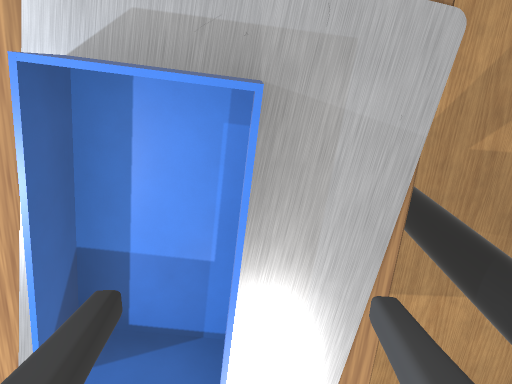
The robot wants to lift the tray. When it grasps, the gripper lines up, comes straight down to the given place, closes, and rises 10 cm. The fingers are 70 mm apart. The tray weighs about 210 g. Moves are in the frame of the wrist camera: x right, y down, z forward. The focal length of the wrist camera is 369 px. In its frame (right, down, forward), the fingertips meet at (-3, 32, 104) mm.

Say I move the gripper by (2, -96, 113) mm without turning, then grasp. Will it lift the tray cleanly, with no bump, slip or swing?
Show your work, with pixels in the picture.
Open fingertips: (195, 81) and (314, 84)
Their height above the table: 28 mm
Way in: a finger hits the tray at (176, 81).
Answer: No

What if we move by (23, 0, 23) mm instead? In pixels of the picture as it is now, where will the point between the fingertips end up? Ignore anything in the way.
(314, 285)

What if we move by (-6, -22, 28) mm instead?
(232, 220)

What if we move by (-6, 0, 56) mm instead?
(235, 265)

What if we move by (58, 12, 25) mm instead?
(414, 317)
